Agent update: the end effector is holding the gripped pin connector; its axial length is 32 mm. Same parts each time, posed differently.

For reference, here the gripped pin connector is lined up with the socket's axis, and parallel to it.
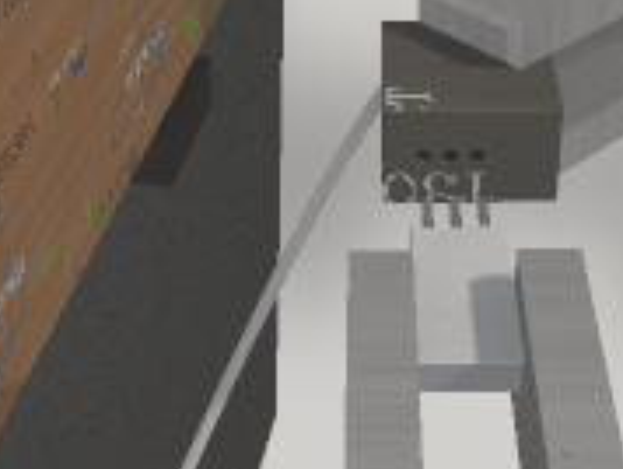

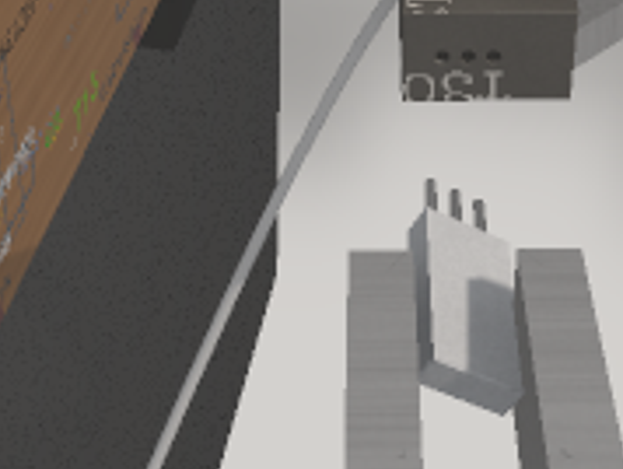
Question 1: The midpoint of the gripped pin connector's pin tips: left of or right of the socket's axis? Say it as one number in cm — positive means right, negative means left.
-0.33

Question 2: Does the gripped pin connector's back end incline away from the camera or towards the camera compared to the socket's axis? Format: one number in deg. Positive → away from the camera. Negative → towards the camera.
0

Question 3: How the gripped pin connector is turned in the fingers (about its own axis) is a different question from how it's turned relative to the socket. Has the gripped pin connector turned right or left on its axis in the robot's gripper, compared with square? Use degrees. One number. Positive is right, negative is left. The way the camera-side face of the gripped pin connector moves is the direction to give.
+30

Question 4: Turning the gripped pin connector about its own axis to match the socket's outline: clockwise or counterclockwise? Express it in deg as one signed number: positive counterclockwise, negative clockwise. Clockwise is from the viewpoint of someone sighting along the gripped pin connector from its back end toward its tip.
+30

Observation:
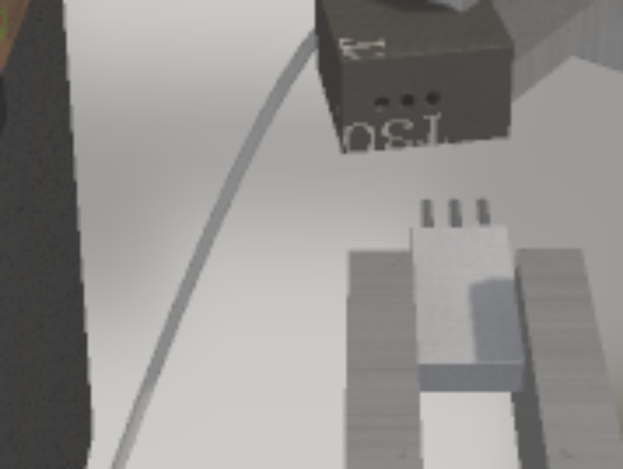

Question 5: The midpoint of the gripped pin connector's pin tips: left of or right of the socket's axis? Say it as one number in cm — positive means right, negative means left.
+0.10

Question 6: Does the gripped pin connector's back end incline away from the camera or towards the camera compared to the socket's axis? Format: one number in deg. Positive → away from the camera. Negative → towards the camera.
-3

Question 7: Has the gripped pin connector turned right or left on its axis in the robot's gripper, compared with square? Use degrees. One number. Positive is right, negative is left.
0

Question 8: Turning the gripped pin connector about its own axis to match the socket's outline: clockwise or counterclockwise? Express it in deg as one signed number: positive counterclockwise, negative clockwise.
0

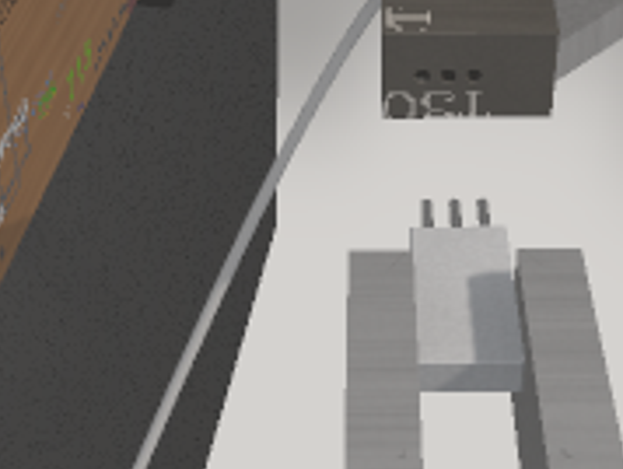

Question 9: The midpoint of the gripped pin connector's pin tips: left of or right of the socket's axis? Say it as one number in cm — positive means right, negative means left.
-0.04

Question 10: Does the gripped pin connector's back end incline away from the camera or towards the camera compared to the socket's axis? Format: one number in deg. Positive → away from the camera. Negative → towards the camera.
-7

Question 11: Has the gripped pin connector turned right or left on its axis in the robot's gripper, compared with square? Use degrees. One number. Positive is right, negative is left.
0

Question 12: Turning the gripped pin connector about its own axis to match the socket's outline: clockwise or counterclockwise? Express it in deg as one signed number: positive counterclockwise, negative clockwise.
0

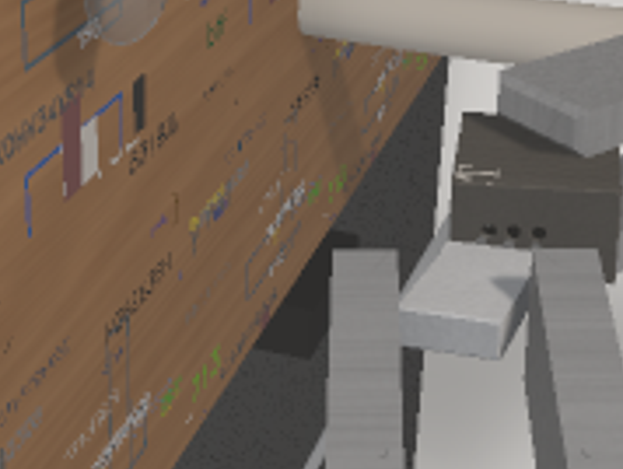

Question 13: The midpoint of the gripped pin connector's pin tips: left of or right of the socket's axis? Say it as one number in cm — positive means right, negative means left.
-0.05

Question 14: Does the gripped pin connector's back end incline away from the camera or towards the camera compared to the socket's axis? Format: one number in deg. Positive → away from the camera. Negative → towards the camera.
-11

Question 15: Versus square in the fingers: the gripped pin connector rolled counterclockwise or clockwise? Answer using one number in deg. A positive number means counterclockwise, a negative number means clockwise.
-3

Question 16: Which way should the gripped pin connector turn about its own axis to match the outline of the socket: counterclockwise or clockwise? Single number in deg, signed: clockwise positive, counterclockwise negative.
0

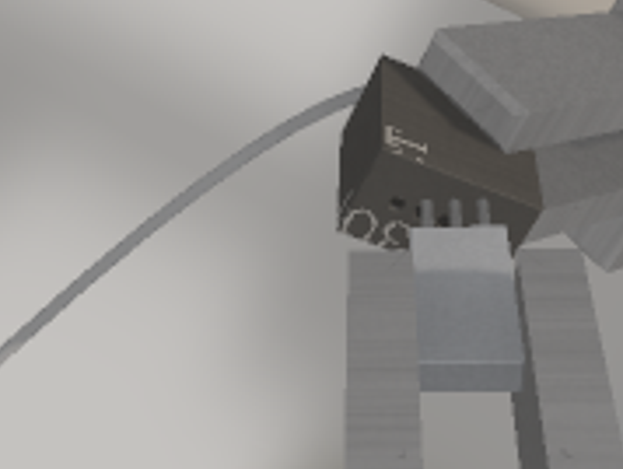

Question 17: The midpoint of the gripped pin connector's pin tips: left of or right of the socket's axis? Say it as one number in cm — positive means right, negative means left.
+0.43

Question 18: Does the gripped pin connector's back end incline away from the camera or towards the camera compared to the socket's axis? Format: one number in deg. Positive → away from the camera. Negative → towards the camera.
0

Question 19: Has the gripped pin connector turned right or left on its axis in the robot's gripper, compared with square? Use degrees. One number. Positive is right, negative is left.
0

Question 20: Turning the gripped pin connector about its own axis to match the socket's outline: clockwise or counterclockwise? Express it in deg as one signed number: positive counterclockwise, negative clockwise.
-25

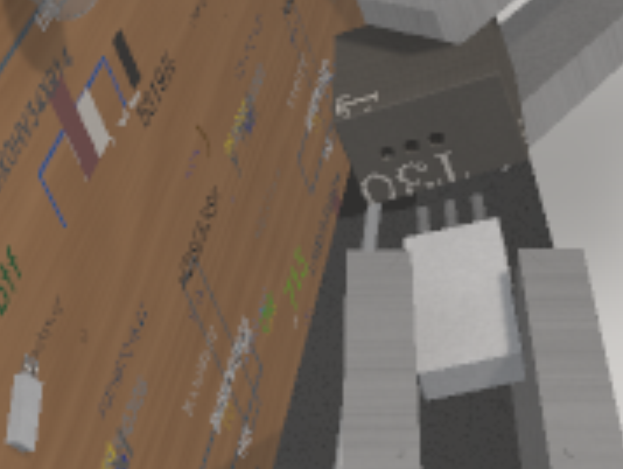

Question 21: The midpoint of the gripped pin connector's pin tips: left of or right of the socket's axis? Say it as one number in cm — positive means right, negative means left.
+0.44

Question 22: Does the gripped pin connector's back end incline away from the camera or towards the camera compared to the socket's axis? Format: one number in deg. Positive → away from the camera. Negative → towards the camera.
-1

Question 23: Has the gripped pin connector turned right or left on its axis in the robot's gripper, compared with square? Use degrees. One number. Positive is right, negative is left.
-14

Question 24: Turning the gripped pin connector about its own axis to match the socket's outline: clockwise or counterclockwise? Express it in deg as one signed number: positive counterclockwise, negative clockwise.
+5

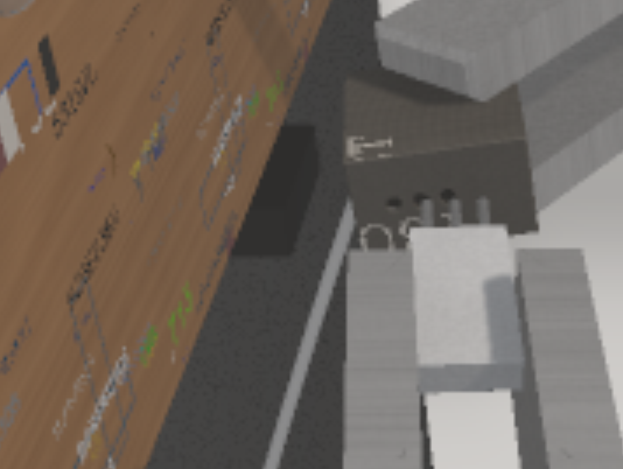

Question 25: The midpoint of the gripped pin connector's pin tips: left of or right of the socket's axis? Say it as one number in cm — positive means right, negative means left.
+0.42

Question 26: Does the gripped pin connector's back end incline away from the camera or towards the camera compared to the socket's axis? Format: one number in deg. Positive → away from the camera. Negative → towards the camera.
+2

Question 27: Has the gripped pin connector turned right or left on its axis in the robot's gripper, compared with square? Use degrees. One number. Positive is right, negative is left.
-2

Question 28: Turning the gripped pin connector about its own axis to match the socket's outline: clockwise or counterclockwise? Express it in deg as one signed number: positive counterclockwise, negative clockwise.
+7
